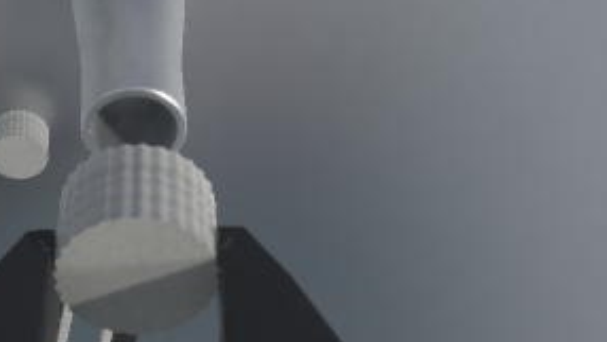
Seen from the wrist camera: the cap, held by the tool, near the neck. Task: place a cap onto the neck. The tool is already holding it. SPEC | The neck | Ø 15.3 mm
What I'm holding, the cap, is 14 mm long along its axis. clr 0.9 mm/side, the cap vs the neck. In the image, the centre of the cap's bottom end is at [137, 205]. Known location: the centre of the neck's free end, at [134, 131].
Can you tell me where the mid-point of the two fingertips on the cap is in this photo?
[137, 248]
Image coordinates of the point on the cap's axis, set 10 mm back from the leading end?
[137, 256]
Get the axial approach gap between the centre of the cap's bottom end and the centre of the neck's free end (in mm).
15.1
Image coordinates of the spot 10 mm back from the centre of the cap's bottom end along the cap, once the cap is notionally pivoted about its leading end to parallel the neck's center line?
[140, 259]
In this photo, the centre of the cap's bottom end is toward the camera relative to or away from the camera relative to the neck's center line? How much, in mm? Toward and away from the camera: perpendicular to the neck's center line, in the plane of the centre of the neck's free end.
0.4 mm away
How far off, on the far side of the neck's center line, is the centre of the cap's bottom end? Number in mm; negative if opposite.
0.4
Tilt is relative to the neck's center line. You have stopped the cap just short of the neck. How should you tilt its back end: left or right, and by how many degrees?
Right, 2°
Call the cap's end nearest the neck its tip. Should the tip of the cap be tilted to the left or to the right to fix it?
The tip should be tilted to the left.
